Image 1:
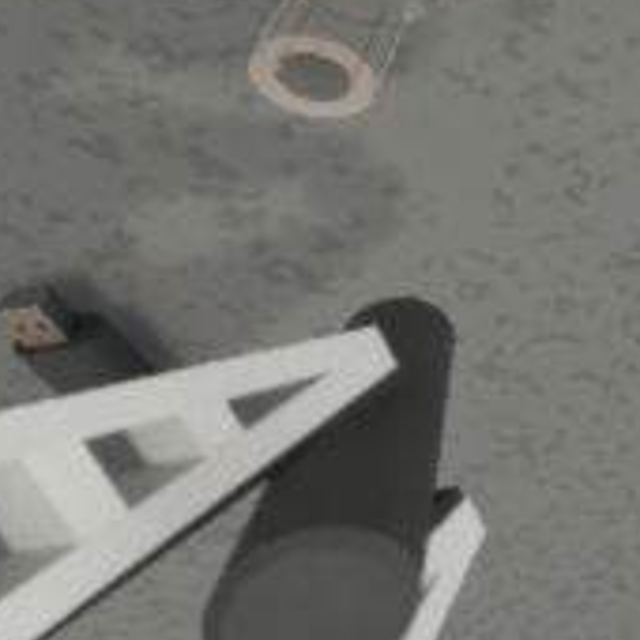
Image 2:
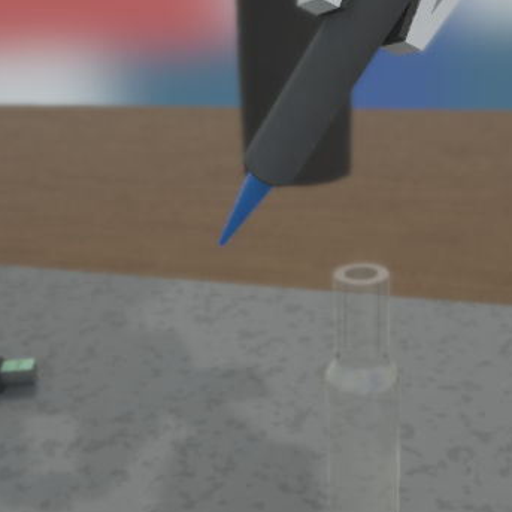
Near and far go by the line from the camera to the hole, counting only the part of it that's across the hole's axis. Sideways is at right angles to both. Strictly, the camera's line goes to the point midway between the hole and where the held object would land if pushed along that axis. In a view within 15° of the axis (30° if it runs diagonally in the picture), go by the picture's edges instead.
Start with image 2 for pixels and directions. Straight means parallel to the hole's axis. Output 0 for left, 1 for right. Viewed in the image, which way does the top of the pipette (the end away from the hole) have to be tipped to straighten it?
0

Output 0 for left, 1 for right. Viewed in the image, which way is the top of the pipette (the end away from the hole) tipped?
1

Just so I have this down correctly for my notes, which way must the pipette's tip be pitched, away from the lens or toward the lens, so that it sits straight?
Toward

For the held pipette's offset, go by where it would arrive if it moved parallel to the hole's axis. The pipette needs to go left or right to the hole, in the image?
Right

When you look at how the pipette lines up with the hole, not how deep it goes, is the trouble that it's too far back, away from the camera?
No

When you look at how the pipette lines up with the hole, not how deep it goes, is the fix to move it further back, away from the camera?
Yes
